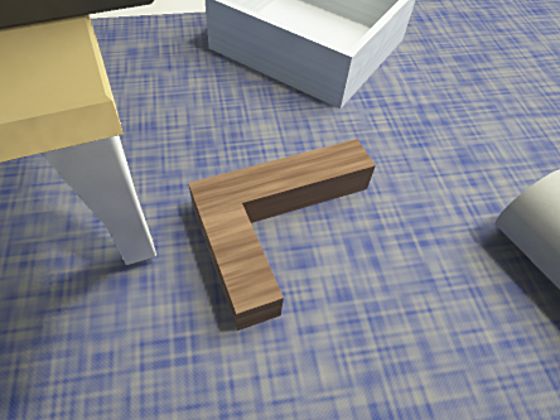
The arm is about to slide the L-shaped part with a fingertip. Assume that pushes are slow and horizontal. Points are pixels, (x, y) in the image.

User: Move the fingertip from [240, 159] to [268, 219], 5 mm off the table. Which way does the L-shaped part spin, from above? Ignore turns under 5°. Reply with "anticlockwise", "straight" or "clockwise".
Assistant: straight
